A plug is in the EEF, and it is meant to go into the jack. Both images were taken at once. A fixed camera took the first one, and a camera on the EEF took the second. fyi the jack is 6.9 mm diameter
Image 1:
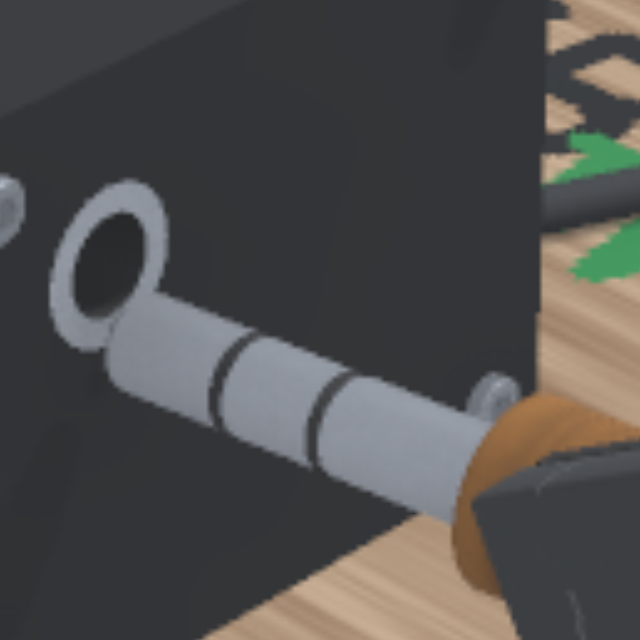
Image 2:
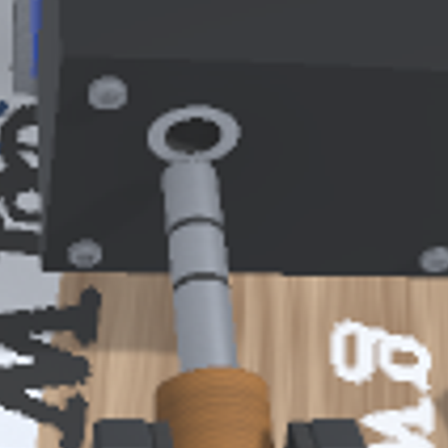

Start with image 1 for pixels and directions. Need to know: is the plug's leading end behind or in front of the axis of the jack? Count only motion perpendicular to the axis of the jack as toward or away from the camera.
behind
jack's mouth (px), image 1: (109, 265)
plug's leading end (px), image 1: (130, 337)
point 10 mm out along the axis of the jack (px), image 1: (234, 315)
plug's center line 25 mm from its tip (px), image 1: (450, 466)
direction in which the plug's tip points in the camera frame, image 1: [-0.73, -0.30, 0.62]
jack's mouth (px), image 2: (193, 136)
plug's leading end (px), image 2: (188, 169)
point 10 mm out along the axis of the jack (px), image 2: (201, 205)
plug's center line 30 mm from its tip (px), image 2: (211, 393)
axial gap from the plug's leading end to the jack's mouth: 1.8 mm
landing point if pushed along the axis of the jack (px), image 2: (187, 158)
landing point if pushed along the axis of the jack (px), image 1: (108, 328)
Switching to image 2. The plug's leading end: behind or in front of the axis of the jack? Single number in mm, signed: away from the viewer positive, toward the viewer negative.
4.1
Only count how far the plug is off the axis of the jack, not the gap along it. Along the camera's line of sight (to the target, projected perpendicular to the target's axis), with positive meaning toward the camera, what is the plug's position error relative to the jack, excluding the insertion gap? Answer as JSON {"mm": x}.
{"mm": -4.1}
